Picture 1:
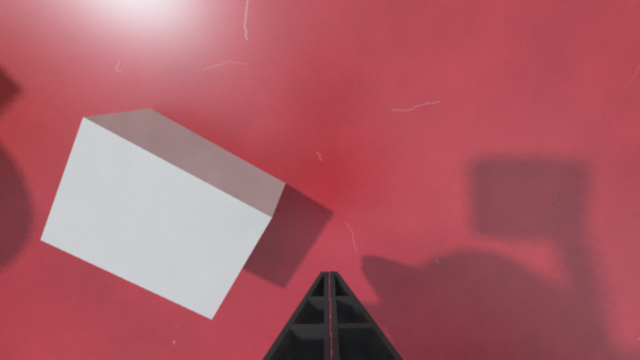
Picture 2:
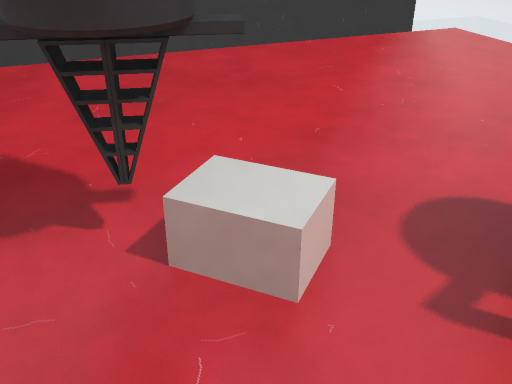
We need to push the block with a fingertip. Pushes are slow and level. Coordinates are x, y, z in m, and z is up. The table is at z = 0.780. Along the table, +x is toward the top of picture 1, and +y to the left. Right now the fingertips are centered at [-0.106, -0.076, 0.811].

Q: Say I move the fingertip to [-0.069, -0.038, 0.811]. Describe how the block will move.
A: It slides, and turns counterclockwise by about 30° (seen from above).
